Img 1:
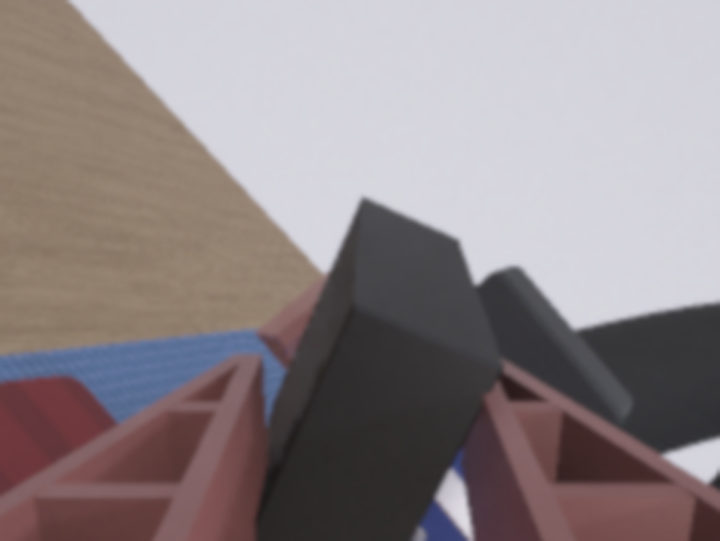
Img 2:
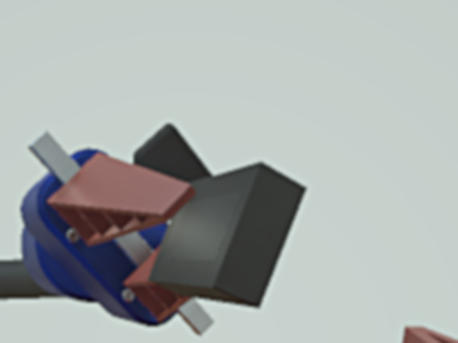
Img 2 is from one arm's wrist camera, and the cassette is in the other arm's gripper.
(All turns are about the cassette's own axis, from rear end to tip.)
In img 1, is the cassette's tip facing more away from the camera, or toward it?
away

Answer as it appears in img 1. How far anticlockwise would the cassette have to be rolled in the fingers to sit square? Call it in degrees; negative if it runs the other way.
24

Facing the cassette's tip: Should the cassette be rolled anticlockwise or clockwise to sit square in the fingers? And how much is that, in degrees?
clockwise, 24 deg
